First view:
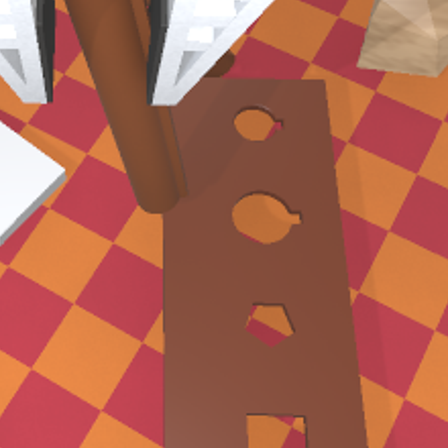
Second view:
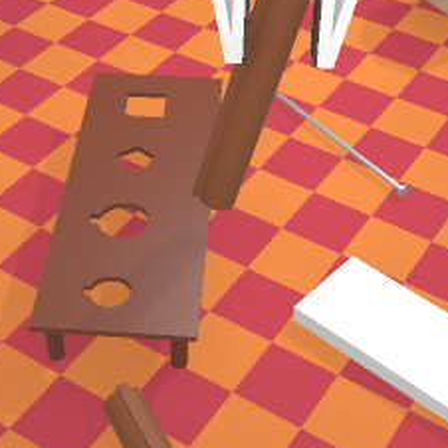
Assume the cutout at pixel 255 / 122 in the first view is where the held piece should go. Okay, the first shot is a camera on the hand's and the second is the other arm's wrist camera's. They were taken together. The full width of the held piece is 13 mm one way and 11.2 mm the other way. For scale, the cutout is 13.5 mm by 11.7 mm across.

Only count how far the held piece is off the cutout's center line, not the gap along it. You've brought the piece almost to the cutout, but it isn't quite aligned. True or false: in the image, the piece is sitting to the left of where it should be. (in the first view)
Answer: True

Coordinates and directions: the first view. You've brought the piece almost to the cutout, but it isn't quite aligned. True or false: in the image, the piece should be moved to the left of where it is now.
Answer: False

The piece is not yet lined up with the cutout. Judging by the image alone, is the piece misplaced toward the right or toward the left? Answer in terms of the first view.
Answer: Toward the left

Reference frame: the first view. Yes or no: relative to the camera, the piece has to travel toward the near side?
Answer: No

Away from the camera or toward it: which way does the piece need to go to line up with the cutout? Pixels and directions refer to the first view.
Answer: away

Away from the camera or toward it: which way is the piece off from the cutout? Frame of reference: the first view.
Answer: toward

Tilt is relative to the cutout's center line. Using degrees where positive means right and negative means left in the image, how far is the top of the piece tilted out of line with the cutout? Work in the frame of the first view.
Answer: -13°

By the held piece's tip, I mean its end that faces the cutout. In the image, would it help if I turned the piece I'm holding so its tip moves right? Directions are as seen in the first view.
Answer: No
